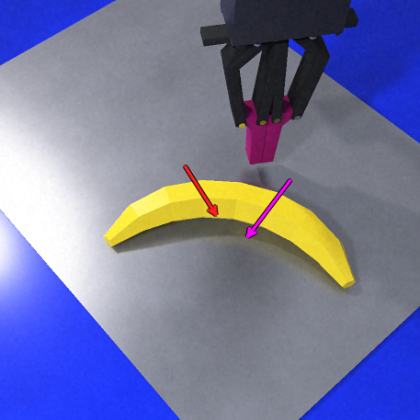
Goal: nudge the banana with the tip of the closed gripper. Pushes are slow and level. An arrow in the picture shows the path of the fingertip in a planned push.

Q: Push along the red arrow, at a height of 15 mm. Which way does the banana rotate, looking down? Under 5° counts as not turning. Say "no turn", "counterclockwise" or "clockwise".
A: counterclockwise
